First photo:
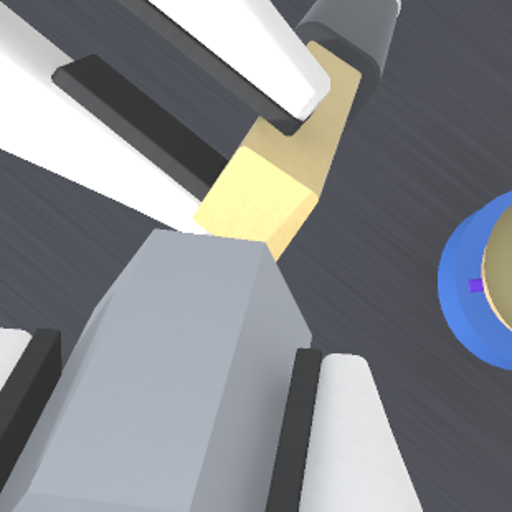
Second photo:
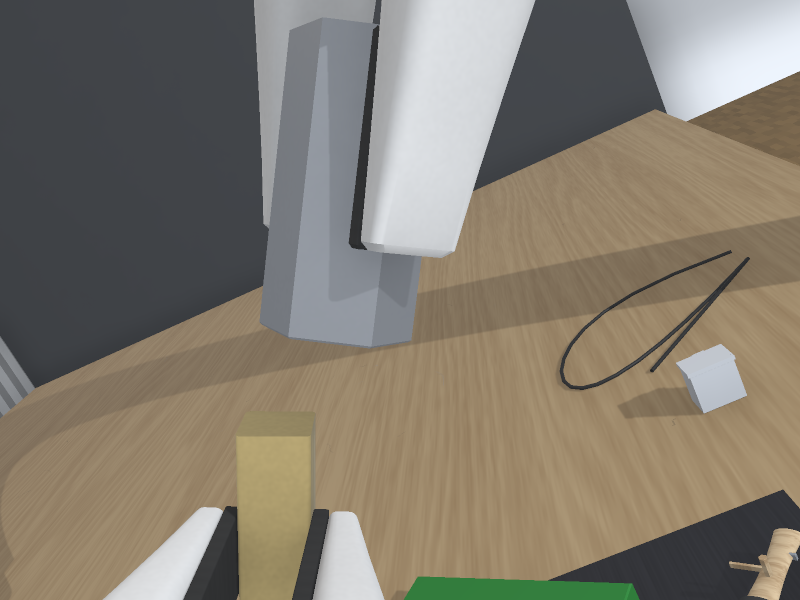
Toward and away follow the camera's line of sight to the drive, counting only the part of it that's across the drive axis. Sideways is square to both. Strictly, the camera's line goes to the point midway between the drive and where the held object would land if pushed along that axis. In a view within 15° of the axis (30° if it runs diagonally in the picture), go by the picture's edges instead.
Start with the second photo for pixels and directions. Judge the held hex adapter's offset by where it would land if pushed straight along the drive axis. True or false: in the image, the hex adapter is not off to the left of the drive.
True

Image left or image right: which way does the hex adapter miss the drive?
Image right

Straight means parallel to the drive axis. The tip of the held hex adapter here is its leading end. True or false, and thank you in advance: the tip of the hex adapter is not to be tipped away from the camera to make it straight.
False

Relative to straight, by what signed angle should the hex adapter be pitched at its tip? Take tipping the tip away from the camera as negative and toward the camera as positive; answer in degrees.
-4°

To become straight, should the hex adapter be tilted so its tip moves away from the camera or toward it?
It should be tilted so its tip moves away from the camera.

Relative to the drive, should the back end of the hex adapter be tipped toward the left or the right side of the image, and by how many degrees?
Toward the left side, 6 degrees

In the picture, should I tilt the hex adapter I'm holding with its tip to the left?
No

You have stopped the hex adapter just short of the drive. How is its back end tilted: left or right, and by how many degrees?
Right, 6°

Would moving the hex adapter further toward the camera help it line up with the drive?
Yes
